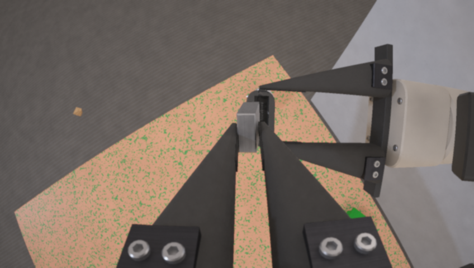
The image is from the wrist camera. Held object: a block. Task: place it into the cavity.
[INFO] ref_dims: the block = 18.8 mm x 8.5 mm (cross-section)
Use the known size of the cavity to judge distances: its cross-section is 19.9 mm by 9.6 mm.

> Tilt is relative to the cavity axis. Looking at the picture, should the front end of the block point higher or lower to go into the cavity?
lower

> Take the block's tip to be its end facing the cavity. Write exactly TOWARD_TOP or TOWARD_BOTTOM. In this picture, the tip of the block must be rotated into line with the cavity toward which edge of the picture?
TOWARD_BOTTOM

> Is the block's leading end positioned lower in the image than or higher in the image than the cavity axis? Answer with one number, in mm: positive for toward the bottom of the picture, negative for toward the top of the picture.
2

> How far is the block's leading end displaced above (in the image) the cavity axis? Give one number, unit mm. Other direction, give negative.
-2
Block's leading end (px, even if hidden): (251, 118)
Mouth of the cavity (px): (261, 111)
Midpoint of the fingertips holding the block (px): (248, 126)
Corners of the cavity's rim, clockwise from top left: (254, 95), (269, 95), (268, 126), (253, 126)
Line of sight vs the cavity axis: 7°
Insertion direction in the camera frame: [0.00, -0.15, 0.99]

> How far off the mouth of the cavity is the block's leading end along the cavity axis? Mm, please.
Can't tell exactly when looking along the axis: roughly 17 to 36 mm. A side view would help.
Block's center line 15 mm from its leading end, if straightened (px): (253, 121)
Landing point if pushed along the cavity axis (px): (249, 114)
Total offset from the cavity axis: 8 mm
